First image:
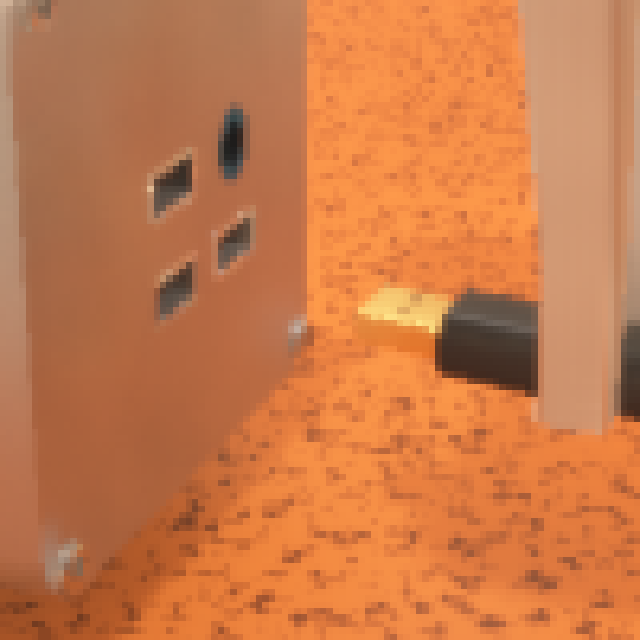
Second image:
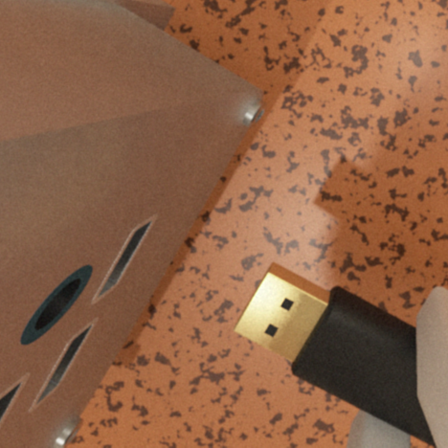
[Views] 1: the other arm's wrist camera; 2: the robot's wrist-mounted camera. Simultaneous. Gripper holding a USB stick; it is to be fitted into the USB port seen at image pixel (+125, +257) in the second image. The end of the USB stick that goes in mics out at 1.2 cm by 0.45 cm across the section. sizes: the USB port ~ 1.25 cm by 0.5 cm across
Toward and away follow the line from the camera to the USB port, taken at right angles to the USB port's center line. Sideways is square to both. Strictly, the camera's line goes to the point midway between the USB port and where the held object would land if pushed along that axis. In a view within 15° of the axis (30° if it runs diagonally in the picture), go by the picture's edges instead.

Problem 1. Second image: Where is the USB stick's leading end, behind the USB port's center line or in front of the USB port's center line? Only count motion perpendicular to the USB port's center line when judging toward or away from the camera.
behind

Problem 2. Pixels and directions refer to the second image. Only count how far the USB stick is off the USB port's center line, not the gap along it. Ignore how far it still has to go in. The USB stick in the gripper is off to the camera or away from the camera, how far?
Away from the camera, 6.6 mm.
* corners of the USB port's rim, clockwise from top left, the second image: (135, 230), (153, 219), (116, 283), (96, 298)
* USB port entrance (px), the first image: (235, 242)
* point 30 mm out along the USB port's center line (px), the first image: (438, 267)
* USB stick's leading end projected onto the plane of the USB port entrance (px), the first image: (237, 295)
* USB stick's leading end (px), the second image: (252, 295)
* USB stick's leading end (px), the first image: (368, 312)

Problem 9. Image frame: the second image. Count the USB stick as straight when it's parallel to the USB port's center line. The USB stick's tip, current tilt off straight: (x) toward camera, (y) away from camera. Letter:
x

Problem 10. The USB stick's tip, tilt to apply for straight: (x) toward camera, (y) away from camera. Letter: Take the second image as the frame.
y

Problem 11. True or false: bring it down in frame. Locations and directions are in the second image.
True

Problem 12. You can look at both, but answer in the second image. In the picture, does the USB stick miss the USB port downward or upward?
It misses upward in the picture.

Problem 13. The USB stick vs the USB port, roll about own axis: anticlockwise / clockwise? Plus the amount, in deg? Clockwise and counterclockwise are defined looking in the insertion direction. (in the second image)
clockwise, 1°
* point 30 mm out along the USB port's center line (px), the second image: (288, 354)

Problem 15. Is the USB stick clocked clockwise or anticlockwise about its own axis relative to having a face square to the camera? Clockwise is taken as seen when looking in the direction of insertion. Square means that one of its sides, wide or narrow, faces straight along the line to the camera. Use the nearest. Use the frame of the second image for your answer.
anticlockwise
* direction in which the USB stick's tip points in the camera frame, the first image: [-0.92, -0.22, 0.31]
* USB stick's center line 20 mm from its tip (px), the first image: (506, 343)
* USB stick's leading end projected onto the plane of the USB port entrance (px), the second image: (154, 236)
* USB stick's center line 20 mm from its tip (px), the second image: (352, 347)

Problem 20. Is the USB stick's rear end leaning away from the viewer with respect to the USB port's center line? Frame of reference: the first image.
yes
